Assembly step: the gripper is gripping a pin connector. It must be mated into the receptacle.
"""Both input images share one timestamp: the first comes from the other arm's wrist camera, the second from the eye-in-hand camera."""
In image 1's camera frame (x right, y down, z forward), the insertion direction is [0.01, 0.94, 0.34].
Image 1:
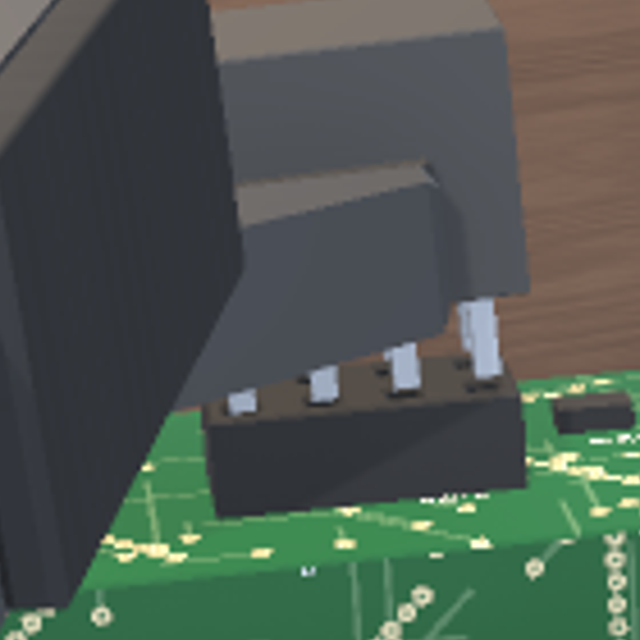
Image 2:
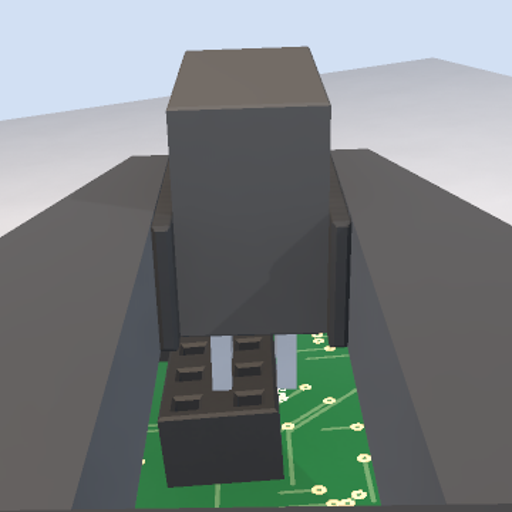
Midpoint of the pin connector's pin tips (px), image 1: (361, 374)
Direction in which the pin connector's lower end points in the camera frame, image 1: [0.05, 0.91, 0.42]
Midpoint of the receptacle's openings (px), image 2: (220, 358)

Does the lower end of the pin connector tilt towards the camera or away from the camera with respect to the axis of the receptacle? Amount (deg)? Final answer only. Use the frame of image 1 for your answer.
4 degrees away
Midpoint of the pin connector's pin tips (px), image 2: (253, 339)
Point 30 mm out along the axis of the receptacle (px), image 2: (195, 145)

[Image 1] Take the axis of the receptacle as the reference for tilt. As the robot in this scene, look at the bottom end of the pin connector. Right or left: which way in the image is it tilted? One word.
right
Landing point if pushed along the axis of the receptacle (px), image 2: (255, 356)
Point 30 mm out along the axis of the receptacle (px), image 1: (337, 92)
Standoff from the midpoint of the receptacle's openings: 2.5 mm

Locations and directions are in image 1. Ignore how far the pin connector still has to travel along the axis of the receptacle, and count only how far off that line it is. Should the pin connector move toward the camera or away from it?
away
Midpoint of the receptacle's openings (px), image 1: (358, 384)
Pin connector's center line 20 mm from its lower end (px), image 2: (250, 201)
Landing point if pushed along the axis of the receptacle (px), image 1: (362, 399)
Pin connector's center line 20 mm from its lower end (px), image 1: (337, 184)

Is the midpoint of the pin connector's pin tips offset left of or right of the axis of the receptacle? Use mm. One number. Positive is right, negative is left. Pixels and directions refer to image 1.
0.3
